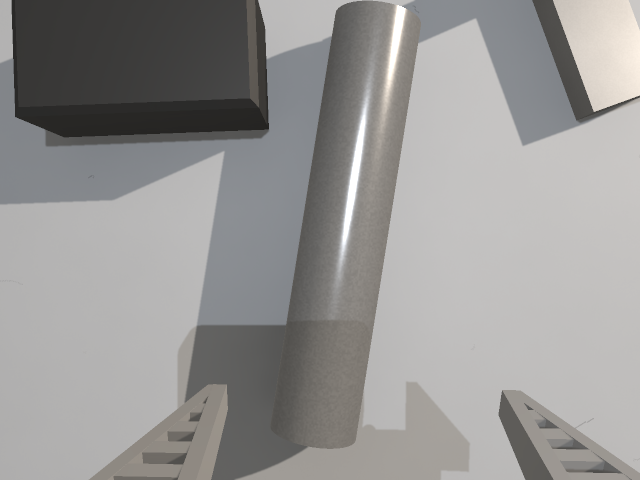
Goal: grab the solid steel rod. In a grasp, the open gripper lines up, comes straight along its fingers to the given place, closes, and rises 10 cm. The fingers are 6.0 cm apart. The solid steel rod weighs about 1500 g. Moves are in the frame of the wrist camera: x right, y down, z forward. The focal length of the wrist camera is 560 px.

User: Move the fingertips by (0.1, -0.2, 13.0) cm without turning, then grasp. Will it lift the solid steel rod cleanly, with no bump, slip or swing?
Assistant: No.

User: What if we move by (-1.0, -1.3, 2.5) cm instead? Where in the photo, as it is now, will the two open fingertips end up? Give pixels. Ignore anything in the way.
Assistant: (206, 322) and (433, 326)

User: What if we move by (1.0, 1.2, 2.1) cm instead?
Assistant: (280, 420) and (513, 424)

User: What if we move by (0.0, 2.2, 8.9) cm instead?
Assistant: (266, 390) and (424, 393)

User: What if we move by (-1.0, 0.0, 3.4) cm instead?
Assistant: (211, 363) and (426, 367)
